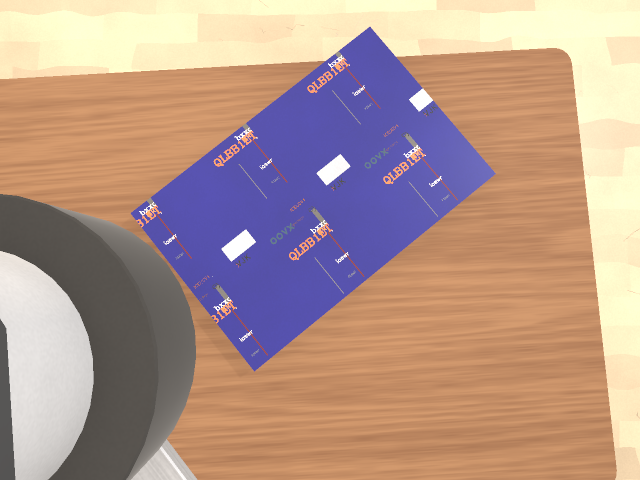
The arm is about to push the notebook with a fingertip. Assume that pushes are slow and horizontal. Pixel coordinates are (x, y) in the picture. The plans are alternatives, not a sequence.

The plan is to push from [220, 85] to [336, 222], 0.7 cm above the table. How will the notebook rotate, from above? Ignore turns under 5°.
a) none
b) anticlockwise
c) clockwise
a

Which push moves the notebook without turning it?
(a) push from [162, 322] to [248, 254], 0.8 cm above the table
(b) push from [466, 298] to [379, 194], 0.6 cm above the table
(a)

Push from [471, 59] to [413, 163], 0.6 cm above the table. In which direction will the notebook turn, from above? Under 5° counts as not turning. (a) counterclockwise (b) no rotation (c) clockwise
c

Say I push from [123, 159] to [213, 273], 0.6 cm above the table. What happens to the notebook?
It slides, and turns counterclockwise by about 25° (seen from above).

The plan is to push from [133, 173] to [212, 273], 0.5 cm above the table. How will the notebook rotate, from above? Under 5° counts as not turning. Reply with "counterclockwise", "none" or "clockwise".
counterclockwise

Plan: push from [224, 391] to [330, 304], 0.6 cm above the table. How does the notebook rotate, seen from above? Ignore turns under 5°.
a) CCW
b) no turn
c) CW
a

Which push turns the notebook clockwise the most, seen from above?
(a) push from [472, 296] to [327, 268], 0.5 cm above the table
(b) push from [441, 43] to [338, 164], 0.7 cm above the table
(a)

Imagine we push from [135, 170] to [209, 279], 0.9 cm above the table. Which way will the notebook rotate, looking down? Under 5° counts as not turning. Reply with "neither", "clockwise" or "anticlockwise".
anticlockwise

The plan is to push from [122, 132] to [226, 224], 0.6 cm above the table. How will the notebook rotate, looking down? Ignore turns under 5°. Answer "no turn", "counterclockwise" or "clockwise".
counterclockwise
